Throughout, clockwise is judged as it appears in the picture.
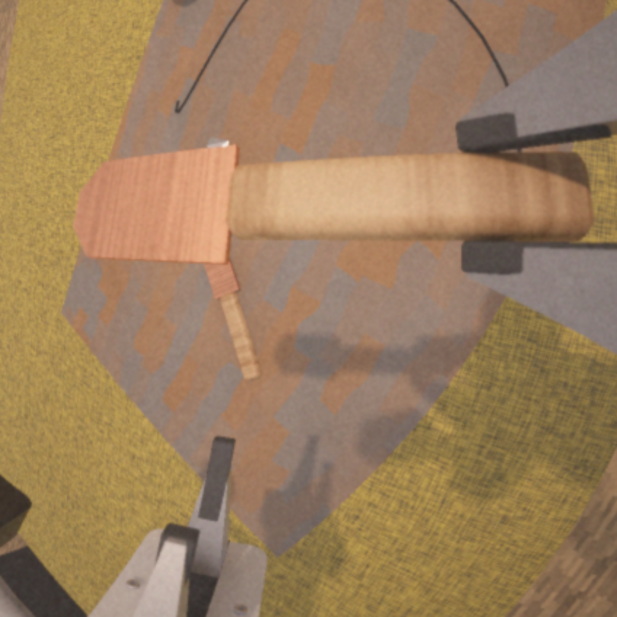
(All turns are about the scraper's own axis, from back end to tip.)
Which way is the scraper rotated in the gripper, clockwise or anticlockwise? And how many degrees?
15° clockwise
